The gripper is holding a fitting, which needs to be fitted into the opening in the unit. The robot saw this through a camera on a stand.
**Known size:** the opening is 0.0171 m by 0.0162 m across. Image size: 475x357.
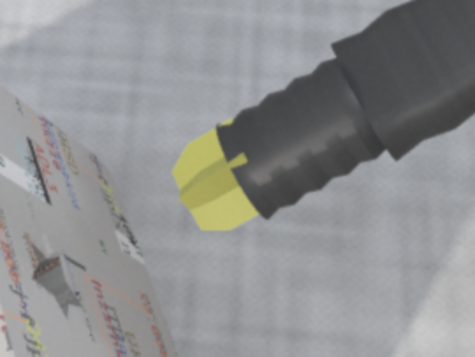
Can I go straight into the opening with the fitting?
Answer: Yes. It's lined up and straight, so guide it straight in.
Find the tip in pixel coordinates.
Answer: [190, 201]
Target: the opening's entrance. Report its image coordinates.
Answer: [56, 279]
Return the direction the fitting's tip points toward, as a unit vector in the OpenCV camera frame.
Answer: [-0.81, 0.48, 0.33]
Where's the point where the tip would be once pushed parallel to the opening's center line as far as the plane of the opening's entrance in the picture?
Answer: [57, 279]
